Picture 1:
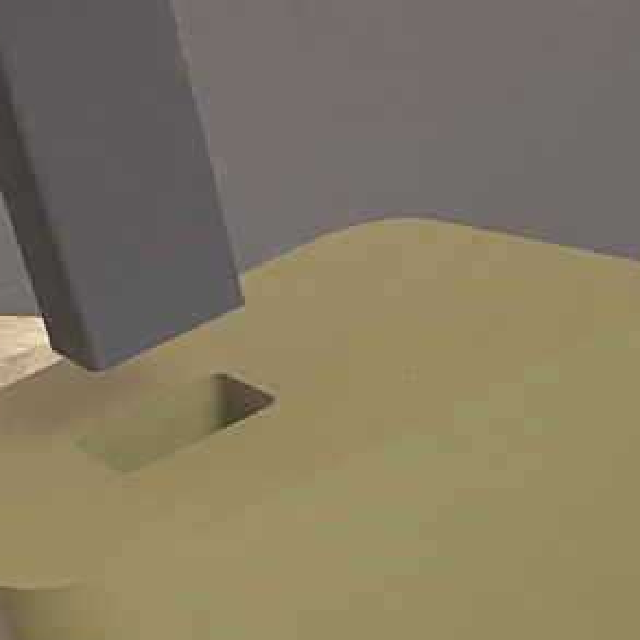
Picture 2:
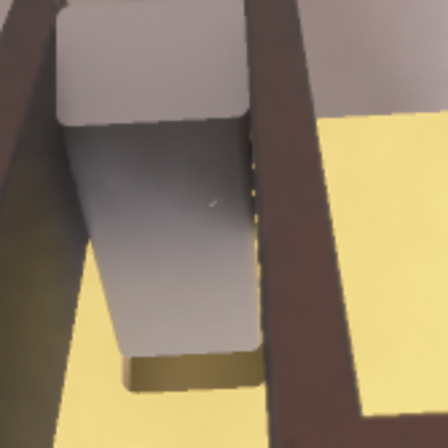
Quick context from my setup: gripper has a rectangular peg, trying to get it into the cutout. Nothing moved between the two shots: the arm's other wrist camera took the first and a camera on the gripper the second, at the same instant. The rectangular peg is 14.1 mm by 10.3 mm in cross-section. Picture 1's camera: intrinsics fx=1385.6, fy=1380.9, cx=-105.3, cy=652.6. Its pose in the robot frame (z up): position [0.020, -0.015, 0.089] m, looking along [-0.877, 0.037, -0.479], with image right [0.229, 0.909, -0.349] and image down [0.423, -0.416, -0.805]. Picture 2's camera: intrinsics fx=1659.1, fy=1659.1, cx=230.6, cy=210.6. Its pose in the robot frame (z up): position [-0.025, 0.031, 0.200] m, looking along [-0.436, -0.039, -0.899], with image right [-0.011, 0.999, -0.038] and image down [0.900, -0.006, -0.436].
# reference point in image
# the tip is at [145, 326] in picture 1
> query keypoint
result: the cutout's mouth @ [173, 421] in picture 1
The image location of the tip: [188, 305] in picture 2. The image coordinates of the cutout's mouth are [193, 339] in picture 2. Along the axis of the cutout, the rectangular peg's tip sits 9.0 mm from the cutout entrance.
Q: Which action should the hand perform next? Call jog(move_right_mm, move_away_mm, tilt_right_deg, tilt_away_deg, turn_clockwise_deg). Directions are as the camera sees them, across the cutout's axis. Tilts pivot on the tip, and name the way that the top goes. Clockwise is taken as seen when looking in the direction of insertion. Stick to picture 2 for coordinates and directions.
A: jog(0.0, 0.0, 0, 0, 0)

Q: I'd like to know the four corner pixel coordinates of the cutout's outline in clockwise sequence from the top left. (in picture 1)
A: [71, 440], [217, 370], [282, 400], [124, 476]

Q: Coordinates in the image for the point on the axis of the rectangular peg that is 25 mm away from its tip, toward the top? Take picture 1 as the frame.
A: [59, 20]

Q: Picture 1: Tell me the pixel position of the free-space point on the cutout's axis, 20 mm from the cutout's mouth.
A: [109, 200]

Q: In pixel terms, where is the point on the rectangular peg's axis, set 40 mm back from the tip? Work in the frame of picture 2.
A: [158, 106]

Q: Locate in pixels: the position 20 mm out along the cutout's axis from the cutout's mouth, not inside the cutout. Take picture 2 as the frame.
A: [181, 260]

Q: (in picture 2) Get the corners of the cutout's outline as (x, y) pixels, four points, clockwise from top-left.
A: [120, 293], [263, 285], [268, 386], [122, 394]

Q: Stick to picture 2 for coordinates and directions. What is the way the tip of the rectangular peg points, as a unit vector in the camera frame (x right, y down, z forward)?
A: [0.03, 0.44, 0.90]

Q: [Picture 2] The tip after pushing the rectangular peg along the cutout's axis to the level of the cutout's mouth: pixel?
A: [193, 339]

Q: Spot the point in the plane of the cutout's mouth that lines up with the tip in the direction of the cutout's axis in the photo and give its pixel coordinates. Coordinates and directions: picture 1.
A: [173, 421]

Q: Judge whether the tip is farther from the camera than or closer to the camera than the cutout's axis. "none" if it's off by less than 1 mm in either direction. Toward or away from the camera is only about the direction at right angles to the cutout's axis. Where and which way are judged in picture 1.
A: none
